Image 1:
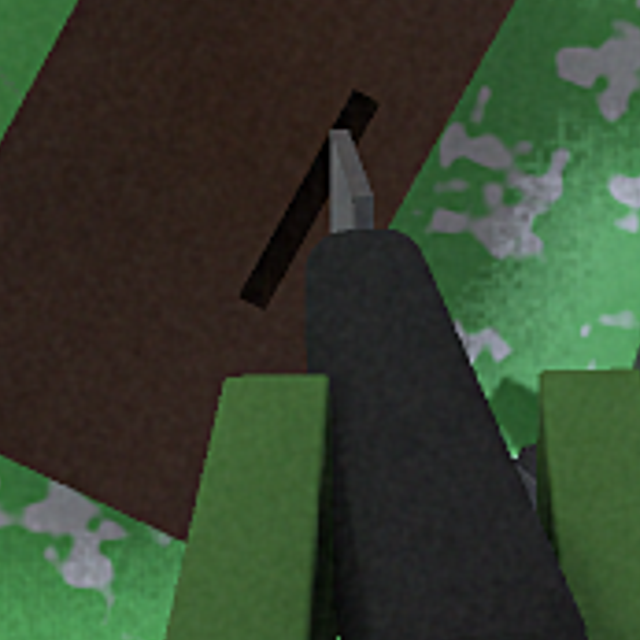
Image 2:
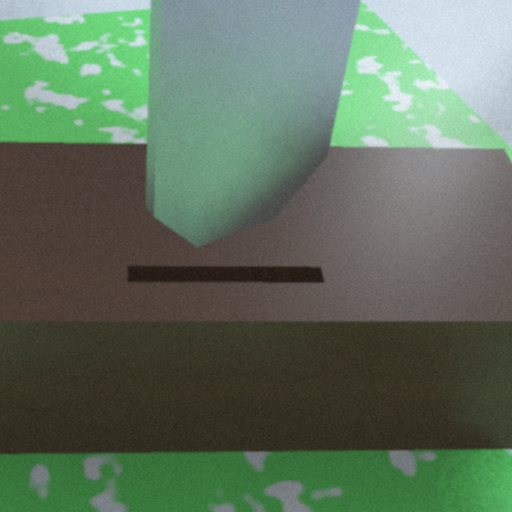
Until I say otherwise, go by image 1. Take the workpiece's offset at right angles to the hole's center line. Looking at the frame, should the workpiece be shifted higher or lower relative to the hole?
Higher
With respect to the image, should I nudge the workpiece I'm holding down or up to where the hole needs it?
up
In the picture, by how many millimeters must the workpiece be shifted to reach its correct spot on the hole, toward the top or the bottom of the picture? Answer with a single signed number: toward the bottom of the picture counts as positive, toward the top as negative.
-2 mm
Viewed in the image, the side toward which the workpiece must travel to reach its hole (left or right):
Left
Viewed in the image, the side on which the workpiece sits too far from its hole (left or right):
Right
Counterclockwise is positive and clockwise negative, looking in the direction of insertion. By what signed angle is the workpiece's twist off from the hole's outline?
+30°
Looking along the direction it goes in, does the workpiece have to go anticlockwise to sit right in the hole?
No
